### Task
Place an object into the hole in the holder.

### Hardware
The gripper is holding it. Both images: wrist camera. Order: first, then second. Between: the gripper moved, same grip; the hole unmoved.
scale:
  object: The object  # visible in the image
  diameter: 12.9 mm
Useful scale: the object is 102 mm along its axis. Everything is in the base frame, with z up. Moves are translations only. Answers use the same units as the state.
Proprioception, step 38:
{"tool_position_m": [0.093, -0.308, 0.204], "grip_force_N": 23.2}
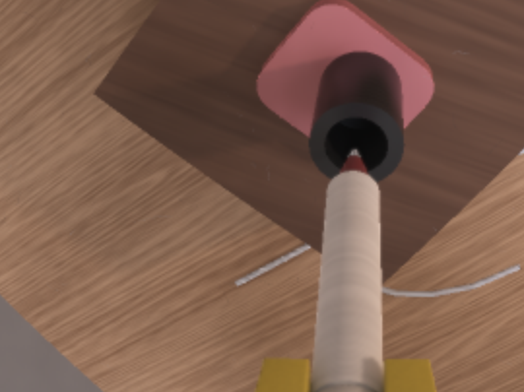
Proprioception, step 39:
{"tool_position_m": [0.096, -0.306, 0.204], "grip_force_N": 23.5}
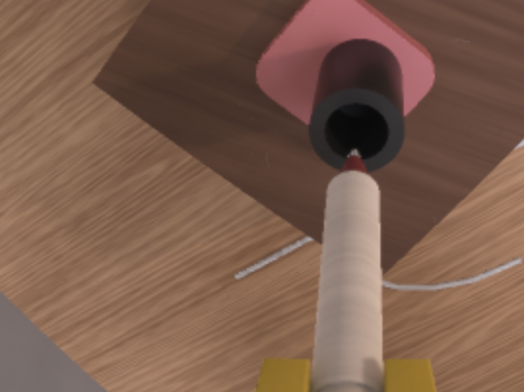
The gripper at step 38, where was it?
[0.093, -0.308, 0.204]

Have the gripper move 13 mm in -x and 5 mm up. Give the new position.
[0.083, -0.306, 0.209]
